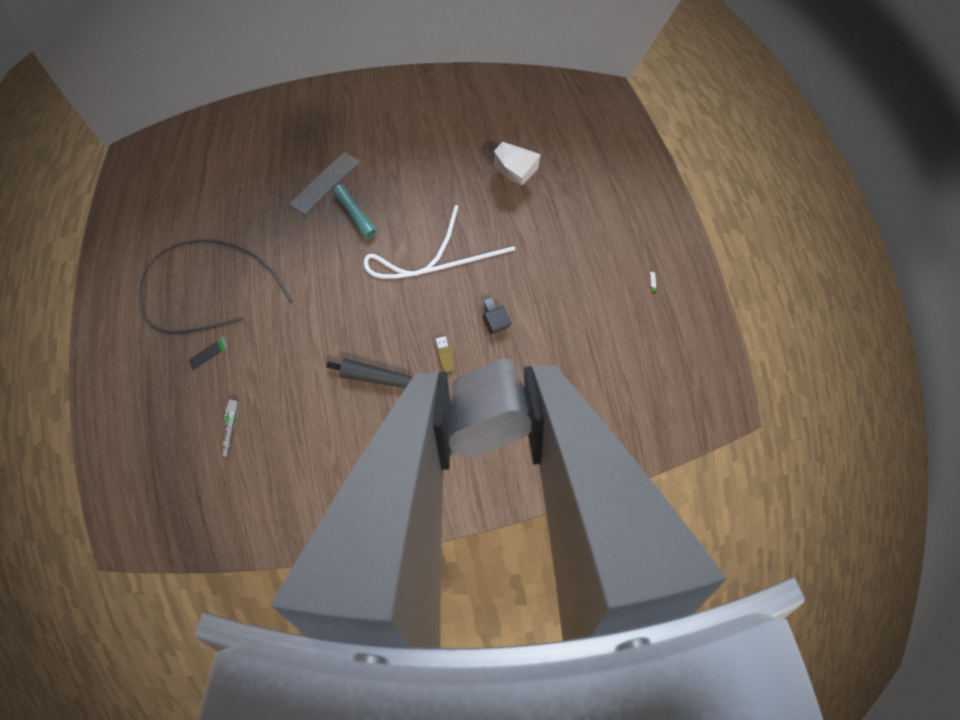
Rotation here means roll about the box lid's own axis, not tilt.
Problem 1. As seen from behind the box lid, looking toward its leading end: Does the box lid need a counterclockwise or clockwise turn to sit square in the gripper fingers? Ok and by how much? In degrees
clockwise, 24°
